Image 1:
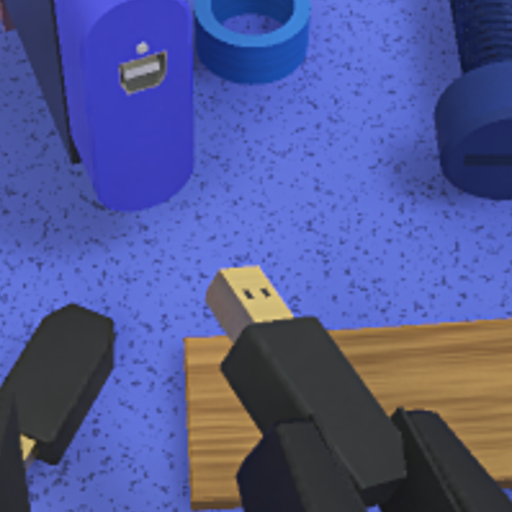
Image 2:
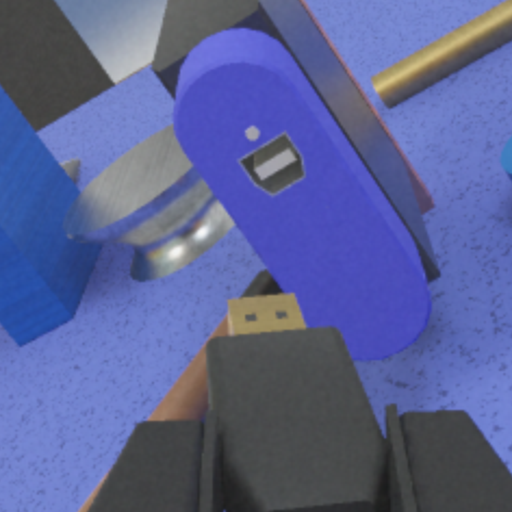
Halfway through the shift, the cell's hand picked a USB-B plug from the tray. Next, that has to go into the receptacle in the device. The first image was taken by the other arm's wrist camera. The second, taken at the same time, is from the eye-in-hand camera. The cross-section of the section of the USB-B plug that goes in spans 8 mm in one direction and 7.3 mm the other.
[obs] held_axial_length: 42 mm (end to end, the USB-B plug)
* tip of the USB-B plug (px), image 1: (227, 282)
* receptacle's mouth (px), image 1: (143, 73)
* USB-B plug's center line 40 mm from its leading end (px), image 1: (367, 487)
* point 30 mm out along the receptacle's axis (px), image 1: (206, 201)
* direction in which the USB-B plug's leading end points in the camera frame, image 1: [-0.49, -0.63, 0.61]
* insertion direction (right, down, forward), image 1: [-0.37, -0.67, 0.64]
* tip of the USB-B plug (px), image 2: (261, 323)
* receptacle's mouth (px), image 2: (275, 166)
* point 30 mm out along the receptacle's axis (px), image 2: (281, 253)
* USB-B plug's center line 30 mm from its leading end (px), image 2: (299, 463)
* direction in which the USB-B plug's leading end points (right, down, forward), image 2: [-0.11, -0.26, 0.96]
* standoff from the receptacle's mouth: 46.3 mm
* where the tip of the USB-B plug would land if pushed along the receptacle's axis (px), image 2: (257, 172)
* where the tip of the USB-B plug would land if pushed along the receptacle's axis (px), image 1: (127, 75)
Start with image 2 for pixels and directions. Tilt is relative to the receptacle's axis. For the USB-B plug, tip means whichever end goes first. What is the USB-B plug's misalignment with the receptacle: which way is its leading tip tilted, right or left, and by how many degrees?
Left, 6 degrees
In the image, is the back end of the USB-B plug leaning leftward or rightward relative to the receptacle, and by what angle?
Rightward, 6°
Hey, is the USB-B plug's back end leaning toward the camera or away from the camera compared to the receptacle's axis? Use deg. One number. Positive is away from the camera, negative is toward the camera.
-4
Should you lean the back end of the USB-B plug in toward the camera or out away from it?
away
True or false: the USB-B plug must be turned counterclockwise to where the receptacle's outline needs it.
True
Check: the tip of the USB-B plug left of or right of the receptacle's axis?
left
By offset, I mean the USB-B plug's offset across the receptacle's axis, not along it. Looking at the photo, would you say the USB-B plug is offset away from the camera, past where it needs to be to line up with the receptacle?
Yes
